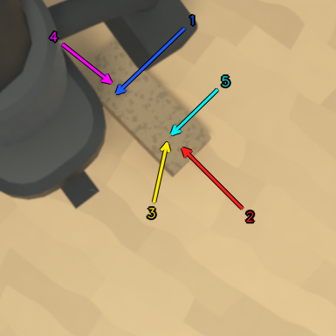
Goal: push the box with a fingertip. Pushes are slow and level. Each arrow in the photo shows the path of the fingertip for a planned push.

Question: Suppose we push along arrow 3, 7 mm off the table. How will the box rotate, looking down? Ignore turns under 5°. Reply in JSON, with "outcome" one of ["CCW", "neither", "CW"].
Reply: {"outcome": "CCW"}
